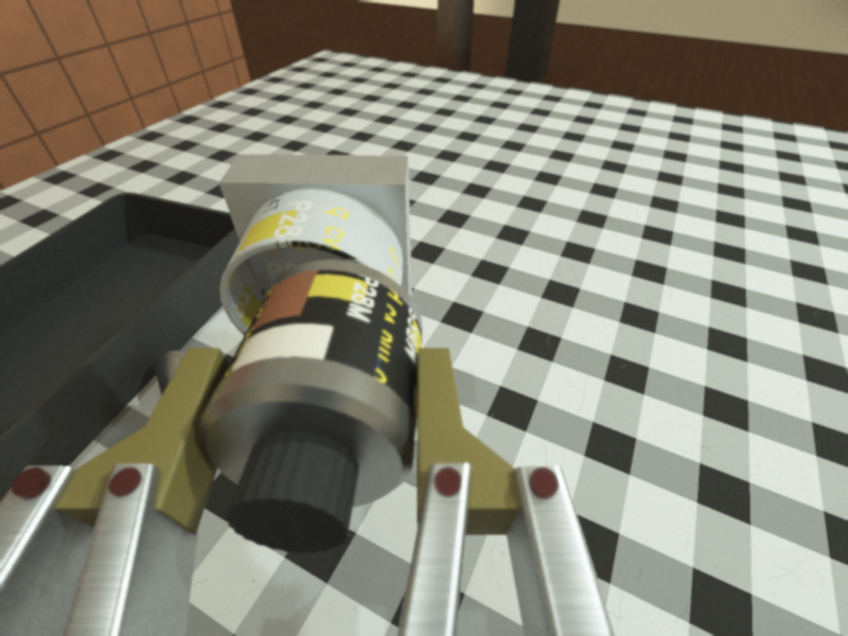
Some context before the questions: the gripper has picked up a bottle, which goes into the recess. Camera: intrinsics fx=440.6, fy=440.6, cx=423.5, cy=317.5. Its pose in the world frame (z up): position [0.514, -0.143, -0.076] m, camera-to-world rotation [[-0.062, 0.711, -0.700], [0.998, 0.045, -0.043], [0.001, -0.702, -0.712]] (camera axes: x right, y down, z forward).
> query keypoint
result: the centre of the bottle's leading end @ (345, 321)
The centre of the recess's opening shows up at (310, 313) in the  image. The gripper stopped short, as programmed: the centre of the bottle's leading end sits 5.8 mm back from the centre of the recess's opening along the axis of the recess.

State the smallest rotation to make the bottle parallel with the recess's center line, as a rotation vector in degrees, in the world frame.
[0, 5, 1]
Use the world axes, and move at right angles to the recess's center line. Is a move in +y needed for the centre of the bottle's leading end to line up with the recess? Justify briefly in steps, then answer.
Move right ≈ -9.1 mm, along [-0.04, 0.95, -0.31]
Move away from the camera ≈ 6.1 mm, along [0.01, -0.31, -0.95]
y: -9.1 × 0.95 + 6.1 × -0.31 = -10.5 mm
Answer: No
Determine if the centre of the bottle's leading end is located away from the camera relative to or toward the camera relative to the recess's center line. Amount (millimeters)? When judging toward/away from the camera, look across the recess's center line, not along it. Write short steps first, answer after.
Leading end at (345, 321), recess at (310, 313)
Gap along the axis ≈ 5.8 mm
Pushed straight in, it lands at (348, 305)
Its miss has a component of 15.8 px toward the camera
Scale that way ≈ 2.6 px/mm
Offset = 15.8 / 2.6 = 6.1 mm
Answer: Toward, 6.1 mm
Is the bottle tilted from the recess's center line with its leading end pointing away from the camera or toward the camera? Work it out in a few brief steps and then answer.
If it were straight, the bottle would be seen about 47° from end-on
It's seen about 43° from end-on
Its rear end leans 47 - 43 = 4° toward the camera, so its leading end points away from the camera
Answer: Away
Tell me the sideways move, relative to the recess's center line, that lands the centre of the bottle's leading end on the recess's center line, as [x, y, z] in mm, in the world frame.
[0.4, -10.5, -2.9]
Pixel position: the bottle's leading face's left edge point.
(274, 302)
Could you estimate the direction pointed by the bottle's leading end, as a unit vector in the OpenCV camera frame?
[0.05, -0.65, 0.76]
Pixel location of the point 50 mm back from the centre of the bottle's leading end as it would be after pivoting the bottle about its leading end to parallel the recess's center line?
(303, 525)
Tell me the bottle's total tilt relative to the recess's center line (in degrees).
5°
